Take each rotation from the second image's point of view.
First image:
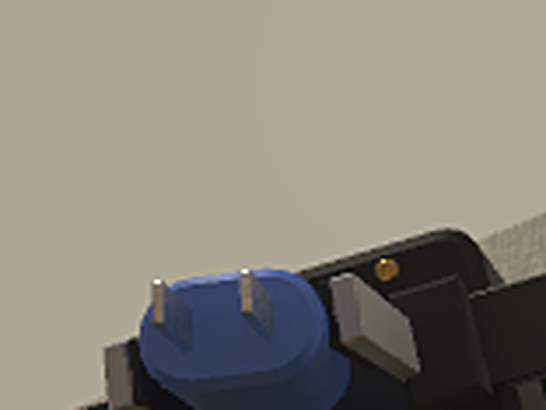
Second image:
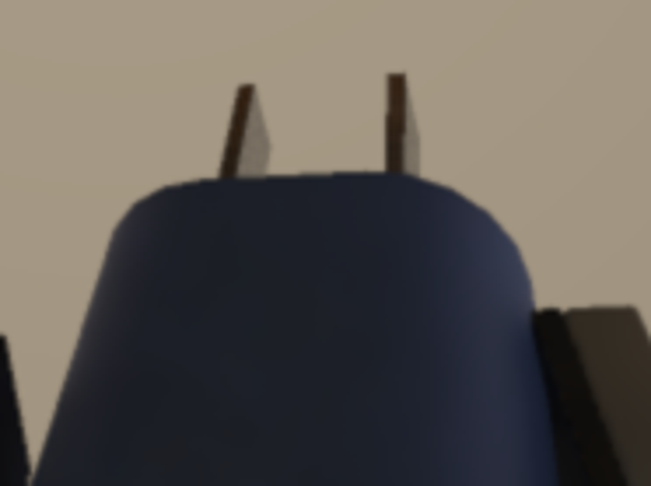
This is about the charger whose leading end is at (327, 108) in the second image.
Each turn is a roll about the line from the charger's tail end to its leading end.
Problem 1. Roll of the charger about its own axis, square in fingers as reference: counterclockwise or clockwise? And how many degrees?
7° counterclockwise
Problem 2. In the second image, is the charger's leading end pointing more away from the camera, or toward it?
Away
